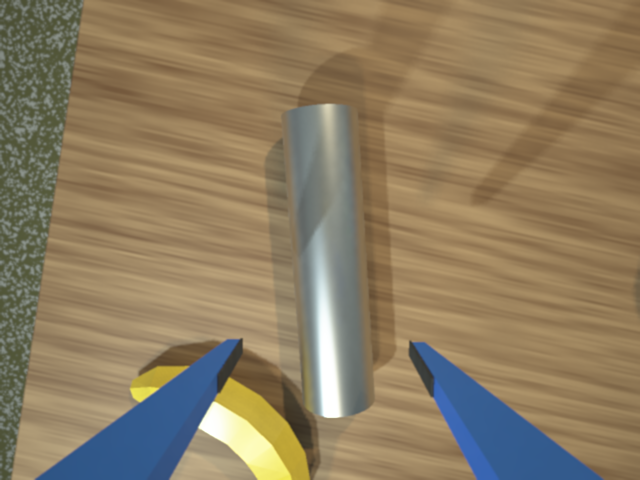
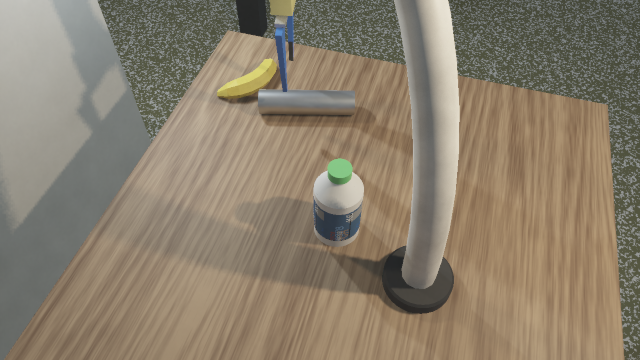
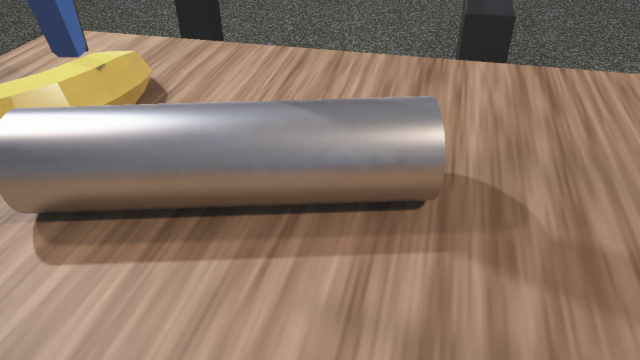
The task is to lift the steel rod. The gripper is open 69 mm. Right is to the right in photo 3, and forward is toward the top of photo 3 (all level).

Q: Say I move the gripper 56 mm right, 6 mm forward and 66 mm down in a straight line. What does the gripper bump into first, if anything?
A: Nothing
